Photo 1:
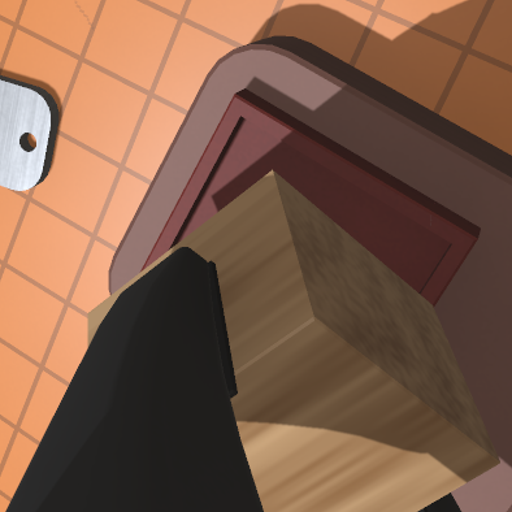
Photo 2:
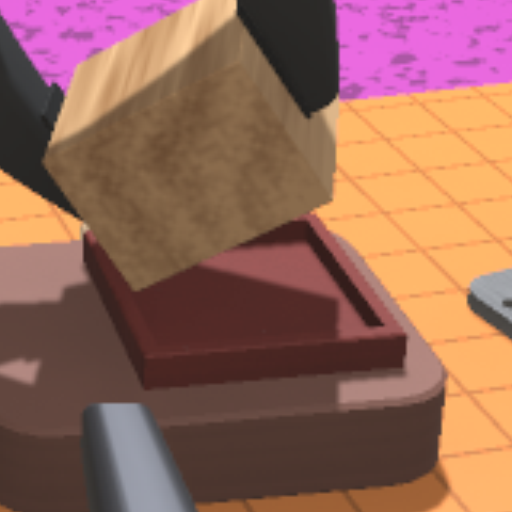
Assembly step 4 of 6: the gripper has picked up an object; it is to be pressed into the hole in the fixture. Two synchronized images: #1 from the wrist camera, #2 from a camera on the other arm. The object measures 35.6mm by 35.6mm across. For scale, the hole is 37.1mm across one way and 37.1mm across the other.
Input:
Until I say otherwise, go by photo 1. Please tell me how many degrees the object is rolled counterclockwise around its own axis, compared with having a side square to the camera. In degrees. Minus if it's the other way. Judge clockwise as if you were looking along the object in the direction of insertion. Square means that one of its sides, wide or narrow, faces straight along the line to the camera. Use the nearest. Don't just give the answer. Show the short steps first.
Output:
Across its leading end, its midline runs from (172, 370) to (355, 239)
Square to the camera, that would run from (141, 330) to (382, 284)
So it's rolled about 32° counterclockwise
=> 32
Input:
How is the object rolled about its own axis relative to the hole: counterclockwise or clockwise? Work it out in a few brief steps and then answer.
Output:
Across its leading end, its midline runs from (172, 370) to (355, 239)
Matched to the hole, that would run from (208, 387) to (317, 218)
So it's rolled about 22° clockwise
=> Clockwise
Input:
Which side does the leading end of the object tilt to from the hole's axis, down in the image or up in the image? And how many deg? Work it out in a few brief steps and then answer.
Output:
Leading end at (260, 307)
20 mm back along its center line: (284, 421)
If it were straight, that would be at (216, 361)
The difference has a component of 58.5 px down in the image
At about 7.47 px/mm, that's 58.5 / 7.47 = 7.8 mm
Its back end leans asin(7.8 / 20) = 23° that way, so its leading end points up in the image
=> Up, 23°
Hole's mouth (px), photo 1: (286, 272)
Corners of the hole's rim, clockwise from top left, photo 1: (240, 115), (452, 244), (333, 430), (143, 296)
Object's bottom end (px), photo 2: (240, 192)
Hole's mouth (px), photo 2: (236, 278)
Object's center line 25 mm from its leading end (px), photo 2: (158, 73)
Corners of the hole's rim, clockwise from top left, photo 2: (102, 235), (306, 219), (385, 326), (157, 345)
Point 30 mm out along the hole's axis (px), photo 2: (246, 115)
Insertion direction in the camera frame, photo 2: [0.03, 0.92, 0.39]
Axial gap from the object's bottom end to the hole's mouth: 16.1 mm
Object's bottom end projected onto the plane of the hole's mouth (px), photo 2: (235, 278)
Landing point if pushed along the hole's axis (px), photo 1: (287, 273)
